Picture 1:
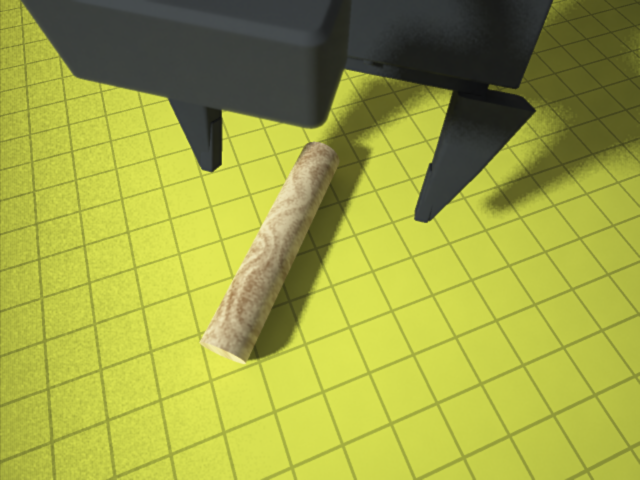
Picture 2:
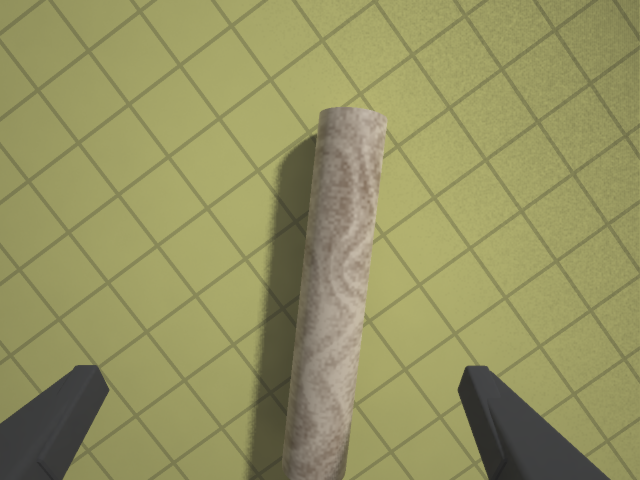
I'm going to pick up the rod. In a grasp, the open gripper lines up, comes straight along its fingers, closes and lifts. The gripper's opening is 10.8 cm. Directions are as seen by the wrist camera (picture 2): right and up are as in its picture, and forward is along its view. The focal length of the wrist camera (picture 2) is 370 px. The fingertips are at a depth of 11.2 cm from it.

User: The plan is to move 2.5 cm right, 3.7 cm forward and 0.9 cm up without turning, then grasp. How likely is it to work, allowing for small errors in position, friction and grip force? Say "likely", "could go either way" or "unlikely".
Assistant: likely

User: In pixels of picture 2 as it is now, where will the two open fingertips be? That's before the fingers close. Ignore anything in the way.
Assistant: (220, 321) and (486, 321)
